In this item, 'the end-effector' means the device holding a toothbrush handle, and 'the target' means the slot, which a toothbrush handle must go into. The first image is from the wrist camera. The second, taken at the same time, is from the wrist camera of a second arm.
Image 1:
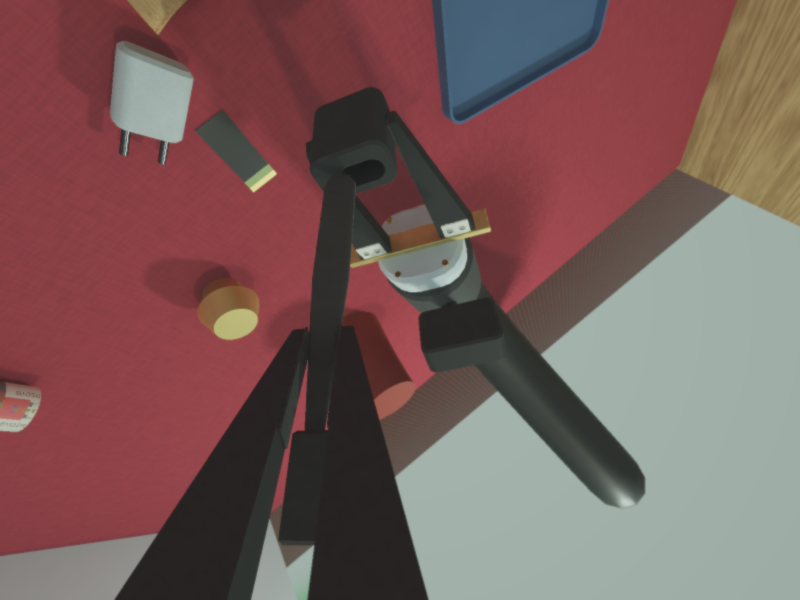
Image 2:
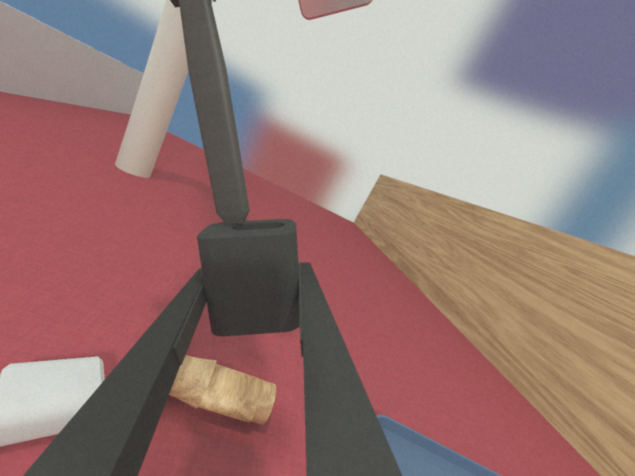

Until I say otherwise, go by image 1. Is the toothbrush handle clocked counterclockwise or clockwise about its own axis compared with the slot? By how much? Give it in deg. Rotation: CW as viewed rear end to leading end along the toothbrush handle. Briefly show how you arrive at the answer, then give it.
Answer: Across its leading end, its midline runs from (332,177) to (350,176)
Matched to the slot, that would run from (332,179) to (349,174)
So it's rolled about 16° clockwise
So: Clockwise, 16°
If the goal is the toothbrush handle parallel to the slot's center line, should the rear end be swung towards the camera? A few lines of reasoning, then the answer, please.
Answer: Leading end at (341,177)
50 mm back along its center line: (330,280)
If it were straight, that would be at (338,278)
The difference has a component of 2.5 px away from the camera
At about 1.68 px/mm, that's 2.5 / 1.68 = 1.5 mm
Its rear end leans asin(1.5 / 50) = 2° that way, so its leading end points towards the camera
So: Yes
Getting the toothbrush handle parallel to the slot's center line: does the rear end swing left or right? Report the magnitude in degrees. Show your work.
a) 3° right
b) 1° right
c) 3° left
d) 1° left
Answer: Leading end at (341,177)
50 mm back along its center line: (330,280)
If it were straight, that would be at (338,278)
The difference has a component of 8.3 px left
At about 3.0 px/mm, that's 8.3 / 3.0 = 2.8 mm
Its rear end leans asin(2.8 / 50) = 3° that way, so its leading end points right
So: a
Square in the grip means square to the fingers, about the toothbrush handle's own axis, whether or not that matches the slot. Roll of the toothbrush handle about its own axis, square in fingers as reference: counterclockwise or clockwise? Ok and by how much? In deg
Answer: Counterclockwise, 3°
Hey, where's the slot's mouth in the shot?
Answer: (363,173)
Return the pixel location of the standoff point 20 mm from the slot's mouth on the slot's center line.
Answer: (363,208)
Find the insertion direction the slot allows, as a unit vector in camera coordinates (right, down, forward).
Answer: [-0.06, -0.85, 0.52]
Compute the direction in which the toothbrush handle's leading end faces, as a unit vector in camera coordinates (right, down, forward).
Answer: [0.00, -0.87, 0.50]
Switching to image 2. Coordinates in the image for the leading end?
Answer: (235,222)
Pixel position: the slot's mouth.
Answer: (258,226)
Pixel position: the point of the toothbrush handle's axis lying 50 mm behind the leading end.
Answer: (207,68)
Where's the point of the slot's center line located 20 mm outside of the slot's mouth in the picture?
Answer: (253,168)
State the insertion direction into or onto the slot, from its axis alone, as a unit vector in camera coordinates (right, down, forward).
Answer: [0.04, 0.96, 0.26]
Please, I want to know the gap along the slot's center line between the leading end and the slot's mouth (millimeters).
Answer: 1.3 mm
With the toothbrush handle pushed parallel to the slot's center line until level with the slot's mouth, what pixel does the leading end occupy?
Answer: (235,225)
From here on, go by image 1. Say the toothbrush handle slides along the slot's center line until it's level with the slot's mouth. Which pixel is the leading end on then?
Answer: (341,175)
